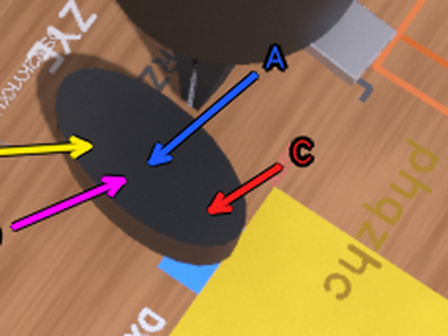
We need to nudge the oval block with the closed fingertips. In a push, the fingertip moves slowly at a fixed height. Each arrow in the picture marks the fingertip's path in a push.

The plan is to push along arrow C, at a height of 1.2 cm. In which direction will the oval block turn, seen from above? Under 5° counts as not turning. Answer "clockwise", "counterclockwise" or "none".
clockwise
